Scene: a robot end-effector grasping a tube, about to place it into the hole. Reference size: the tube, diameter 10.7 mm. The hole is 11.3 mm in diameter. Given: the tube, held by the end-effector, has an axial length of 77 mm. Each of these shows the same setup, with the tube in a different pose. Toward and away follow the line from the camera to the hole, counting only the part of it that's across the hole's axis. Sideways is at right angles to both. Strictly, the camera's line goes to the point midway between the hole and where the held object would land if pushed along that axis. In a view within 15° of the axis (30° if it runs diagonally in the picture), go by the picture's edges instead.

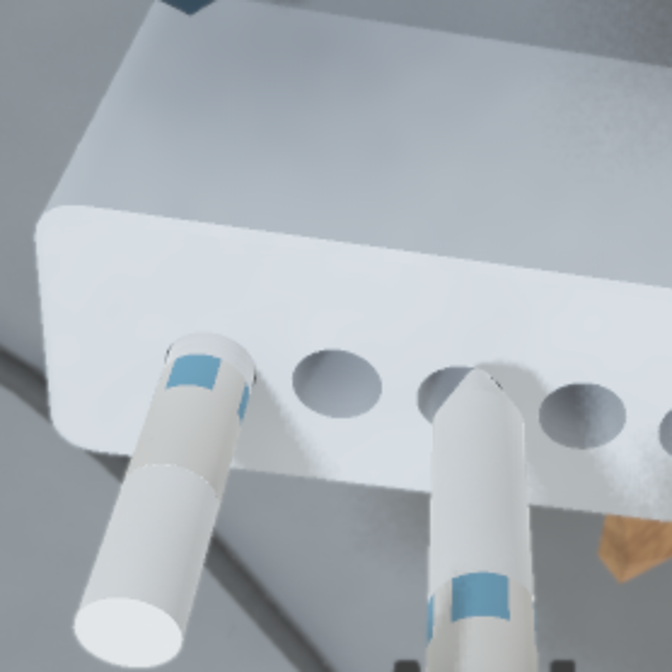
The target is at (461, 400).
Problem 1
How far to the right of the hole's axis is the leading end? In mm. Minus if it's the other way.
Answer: 2
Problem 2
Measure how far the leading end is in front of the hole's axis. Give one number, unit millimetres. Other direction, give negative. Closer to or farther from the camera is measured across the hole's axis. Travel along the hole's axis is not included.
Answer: 6
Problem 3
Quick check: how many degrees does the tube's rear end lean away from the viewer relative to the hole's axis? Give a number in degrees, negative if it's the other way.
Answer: -2
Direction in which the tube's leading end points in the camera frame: [-0.06, -0.62, 0.79]

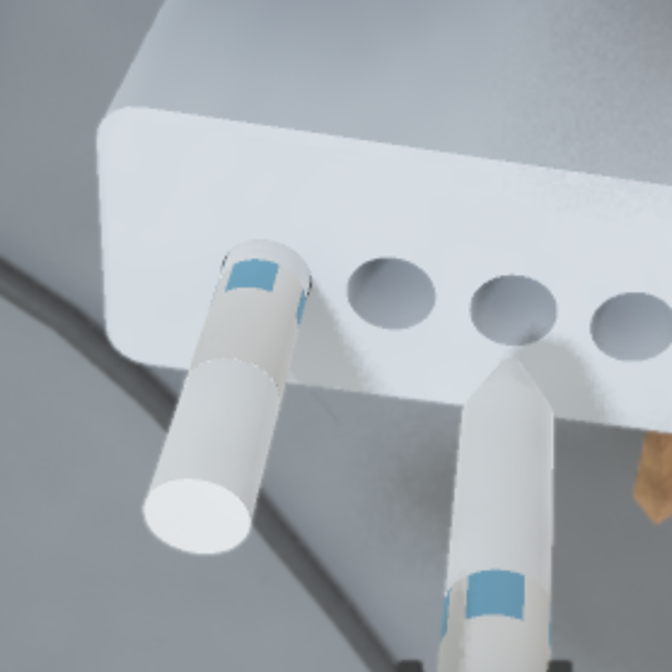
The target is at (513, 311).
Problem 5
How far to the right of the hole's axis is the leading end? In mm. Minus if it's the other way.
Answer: 0
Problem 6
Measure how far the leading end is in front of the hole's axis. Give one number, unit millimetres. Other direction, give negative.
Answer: 0
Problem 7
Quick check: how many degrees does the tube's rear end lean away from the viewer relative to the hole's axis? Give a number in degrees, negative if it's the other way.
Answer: 0
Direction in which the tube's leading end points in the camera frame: [0.00, -0.64, 0.77]

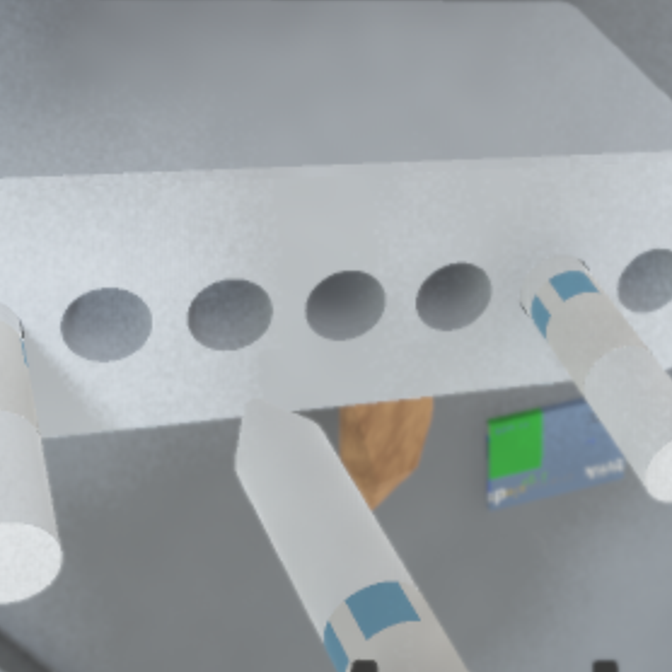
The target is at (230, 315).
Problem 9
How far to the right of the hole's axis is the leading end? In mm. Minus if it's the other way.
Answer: -1
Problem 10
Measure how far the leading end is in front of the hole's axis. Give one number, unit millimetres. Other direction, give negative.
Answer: 3
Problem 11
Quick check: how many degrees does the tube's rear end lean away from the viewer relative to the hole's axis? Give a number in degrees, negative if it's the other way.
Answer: 1
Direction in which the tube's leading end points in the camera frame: [-0.47, -0.55, 0.69]

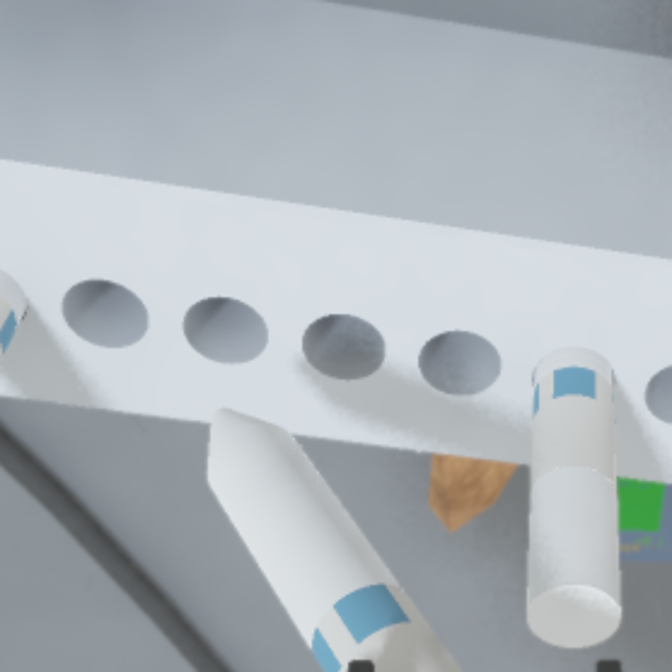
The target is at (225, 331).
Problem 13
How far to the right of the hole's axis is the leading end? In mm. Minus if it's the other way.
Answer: 3
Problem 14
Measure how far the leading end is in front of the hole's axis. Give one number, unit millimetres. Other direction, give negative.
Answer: 7
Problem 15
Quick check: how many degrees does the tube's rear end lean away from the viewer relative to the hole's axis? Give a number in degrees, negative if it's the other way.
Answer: -14
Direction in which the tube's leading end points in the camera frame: [-0.53, -0.53, 0.67]

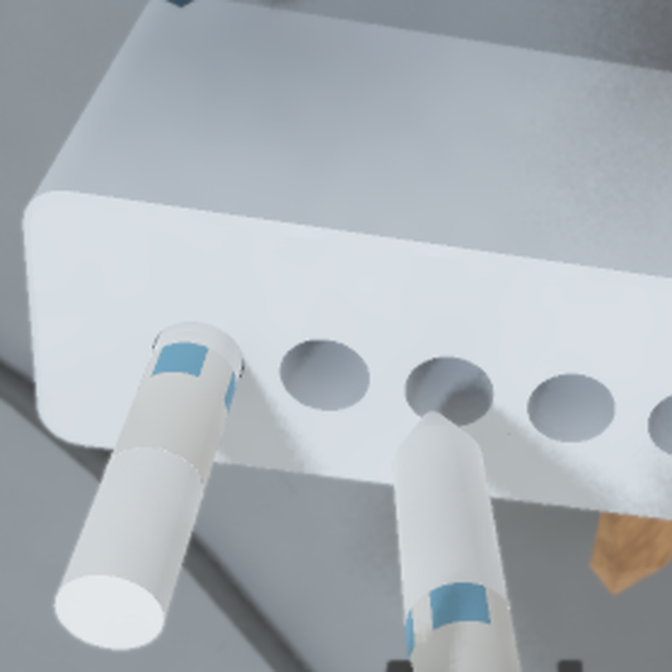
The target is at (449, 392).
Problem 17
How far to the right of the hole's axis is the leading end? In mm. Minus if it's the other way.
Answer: -2
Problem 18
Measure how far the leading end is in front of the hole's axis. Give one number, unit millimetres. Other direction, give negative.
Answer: -1
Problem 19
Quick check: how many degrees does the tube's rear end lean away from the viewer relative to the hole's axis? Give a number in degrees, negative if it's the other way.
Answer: -8
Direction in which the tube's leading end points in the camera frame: [-0.15, -0.52, 0.84]
